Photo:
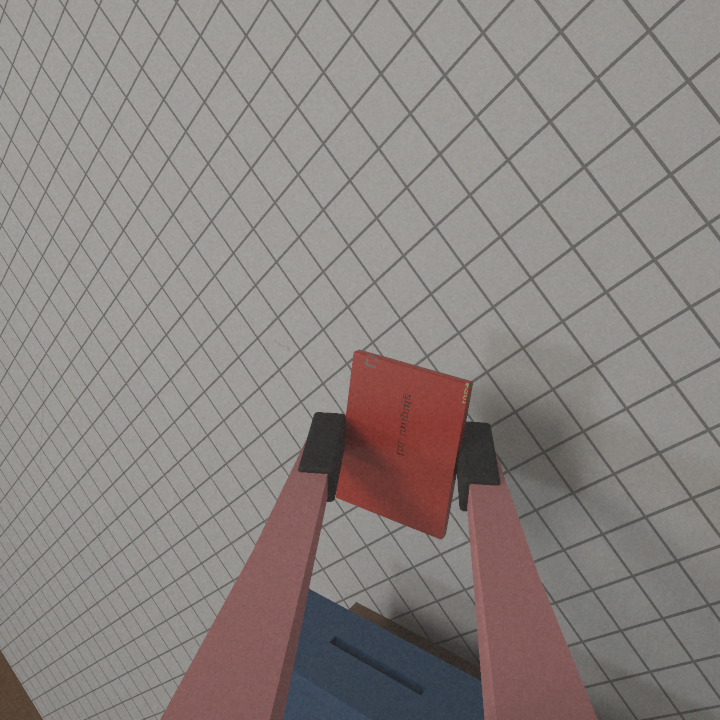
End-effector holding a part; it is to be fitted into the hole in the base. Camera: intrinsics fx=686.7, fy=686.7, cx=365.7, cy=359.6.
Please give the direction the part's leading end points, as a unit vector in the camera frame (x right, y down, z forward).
[-0.12, 0.95, 0.30]
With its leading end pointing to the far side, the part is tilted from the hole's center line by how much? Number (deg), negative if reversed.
-6
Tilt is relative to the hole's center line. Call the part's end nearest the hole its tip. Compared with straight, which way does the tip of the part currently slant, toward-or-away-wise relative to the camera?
Toward the camera
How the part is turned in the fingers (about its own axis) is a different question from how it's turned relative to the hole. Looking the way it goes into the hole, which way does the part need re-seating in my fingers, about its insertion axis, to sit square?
Counterclockwise
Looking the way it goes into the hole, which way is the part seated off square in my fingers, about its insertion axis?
Clockwise
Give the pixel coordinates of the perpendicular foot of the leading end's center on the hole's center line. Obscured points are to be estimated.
[387, 515]
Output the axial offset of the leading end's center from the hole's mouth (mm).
40 mm
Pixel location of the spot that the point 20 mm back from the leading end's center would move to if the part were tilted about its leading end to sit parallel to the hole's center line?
[395, 428]
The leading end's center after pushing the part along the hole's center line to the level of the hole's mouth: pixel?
[377, 664]
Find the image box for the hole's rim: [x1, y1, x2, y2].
[329, 635, 427, 695]
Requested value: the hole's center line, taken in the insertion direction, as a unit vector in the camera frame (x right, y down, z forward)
[-0.05, 0.92, 0.40]
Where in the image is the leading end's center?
[388, 516]
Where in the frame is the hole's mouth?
[376, 664]
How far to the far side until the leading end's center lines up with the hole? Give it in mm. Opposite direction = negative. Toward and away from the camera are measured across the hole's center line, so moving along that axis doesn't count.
0
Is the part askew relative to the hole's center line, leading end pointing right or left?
Left
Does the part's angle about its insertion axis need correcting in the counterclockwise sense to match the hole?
No.
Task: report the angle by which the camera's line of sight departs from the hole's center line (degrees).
43 degrees
